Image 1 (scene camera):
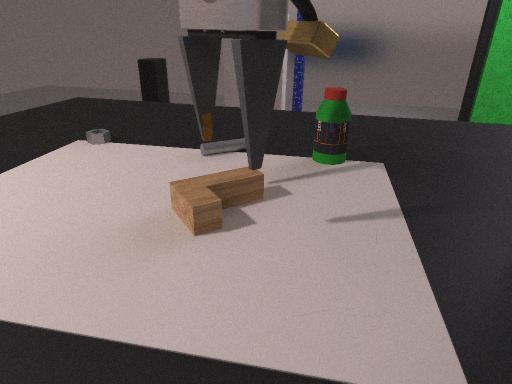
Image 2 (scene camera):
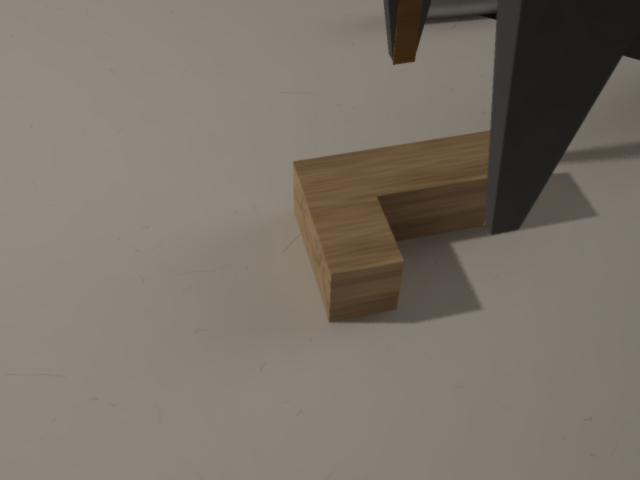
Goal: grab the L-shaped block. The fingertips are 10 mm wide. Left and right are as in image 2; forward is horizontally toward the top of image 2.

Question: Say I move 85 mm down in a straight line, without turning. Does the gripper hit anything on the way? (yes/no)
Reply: yes
